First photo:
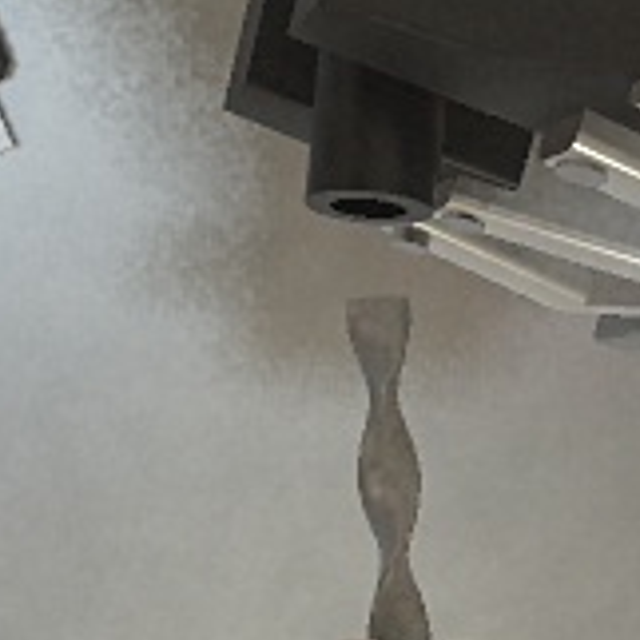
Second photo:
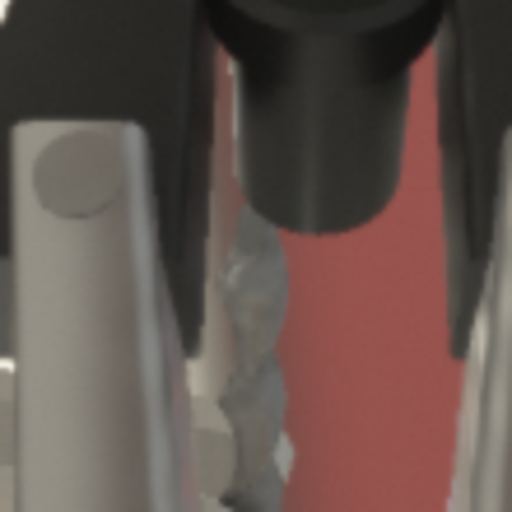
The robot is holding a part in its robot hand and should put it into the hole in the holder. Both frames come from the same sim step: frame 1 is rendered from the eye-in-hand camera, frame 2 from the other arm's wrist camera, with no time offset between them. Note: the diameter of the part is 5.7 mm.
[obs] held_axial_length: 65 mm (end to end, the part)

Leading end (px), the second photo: (251, 226)
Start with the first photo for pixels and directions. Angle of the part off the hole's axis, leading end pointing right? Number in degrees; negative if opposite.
-10.3
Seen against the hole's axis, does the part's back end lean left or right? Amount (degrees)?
10.3 deg right
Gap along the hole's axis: 8 mm
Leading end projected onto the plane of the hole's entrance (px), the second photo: (250, 162)
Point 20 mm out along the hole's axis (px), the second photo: (313, 306)
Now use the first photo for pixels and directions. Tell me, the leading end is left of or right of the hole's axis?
Right
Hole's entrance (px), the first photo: (368, 208)
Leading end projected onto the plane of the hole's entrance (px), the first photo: (387, 197)
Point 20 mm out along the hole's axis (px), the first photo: (345, 436)
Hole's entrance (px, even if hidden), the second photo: (318, 163)
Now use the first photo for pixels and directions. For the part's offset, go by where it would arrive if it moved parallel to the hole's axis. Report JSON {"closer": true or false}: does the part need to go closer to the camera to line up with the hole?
{"closer": false}
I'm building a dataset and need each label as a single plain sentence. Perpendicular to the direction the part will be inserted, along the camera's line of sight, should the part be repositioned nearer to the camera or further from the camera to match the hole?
It should be repositioned further from the camera.
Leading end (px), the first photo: (377, 298)
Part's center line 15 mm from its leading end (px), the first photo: (388, 473)
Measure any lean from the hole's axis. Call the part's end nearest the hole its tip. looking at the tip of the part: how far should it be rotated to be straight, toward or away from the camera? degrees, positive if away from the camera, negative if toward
+3.0°
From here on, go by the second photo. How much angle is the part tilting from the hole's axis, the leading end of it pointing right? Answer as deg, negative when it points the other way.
0.7
